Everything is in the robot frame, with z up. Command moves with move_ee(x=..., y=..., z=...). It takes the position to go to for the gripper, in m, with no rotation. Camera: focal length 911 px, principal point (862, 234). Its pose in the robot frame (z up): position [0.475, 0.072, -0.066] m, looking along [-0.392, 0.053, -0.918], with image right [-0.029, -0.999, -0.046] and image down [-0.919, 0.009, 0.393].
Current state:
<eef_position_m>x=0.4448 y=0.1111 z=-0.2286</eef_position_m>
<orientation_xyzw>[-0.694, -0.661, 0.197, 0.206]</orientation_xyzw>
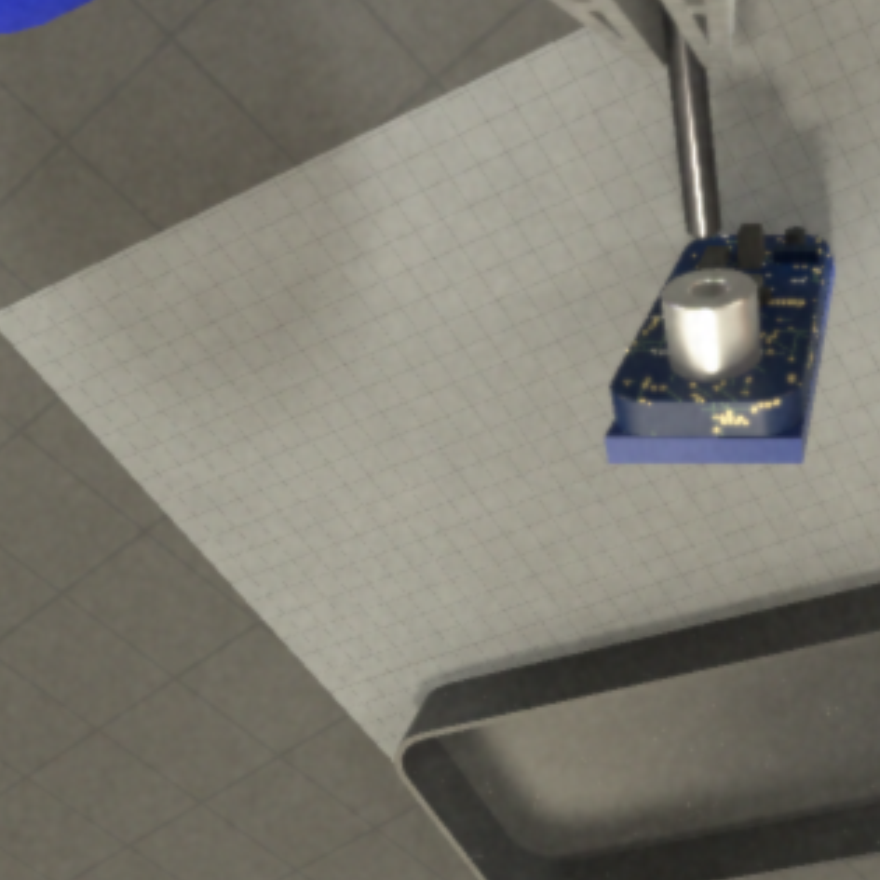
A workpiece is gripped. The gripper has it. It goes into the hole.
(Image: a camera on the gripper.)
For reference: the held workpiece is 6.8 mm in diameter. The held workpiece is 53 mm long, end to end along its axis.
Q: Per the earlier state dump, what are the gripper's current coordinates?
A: x=0.4448 y=0.1111 z=-0.2286
